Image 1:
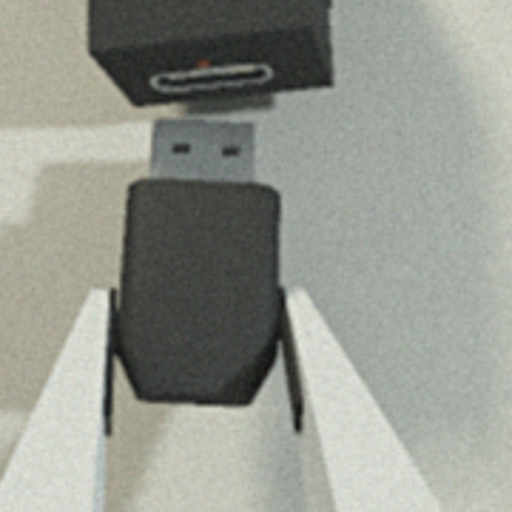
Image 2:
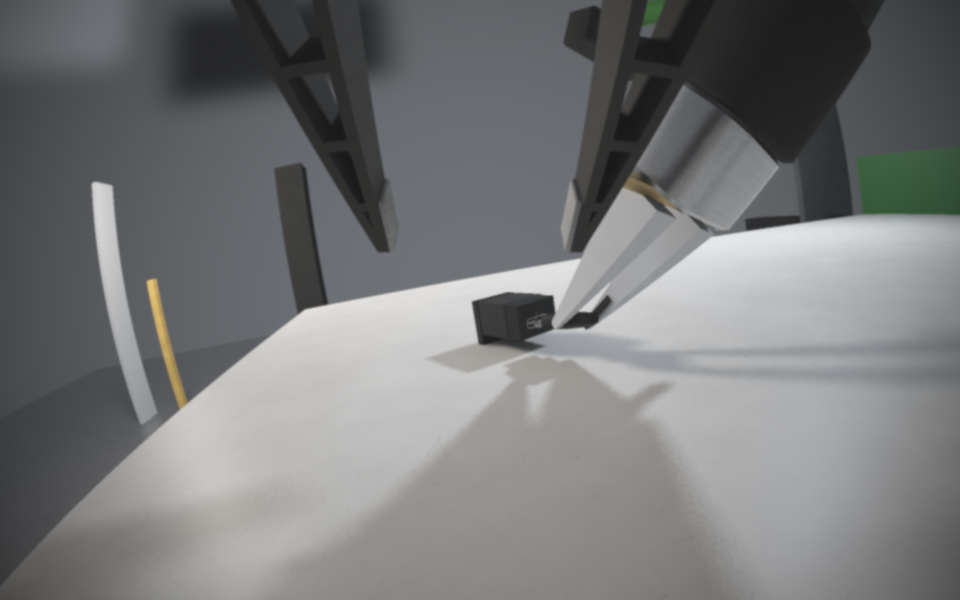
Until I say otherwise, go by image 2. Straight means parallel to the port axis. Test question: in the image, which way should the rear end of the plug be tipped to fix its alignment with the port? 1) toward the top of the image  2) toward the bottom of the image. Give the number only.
2

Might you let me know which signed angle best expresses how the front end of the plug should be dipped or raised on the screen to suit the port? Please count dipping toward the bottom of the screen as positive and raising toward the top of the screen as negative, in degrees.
-9.7°

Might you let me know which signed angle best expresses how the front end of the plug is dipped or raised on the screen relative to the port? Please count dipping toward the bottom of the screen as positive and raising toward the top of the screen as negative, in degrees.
+9.7°

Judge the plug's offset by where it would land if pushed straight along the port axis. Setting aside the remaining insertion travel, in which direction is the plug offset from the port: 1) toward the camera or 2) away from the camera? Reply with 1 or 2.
1

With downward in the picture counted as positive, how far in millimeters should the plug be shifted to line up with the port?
-1.4 mm

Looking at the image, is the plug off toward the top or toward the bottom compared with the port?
It's off toward the bottom of the image.

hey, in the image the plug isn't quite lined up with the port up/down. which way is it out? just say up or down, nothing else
down

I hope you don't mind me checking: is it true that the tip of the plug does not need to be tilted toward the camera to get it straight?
No

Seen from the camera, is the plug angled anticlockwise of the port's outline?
No

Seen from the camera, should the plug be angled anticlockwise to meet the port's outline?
Yes

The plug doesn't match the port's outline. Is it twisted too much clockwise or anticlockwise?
clockwise
